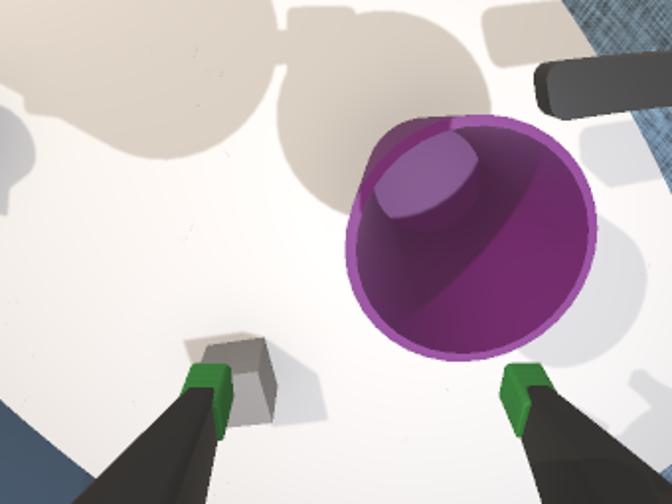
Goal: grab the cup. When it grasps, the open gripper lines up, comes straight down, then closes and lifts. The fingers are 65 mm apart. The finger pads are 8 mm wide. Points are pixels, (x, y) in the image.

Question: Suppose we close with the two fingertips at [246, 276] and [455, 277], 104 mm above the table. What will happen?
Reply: The fingers miss it, and close on air.
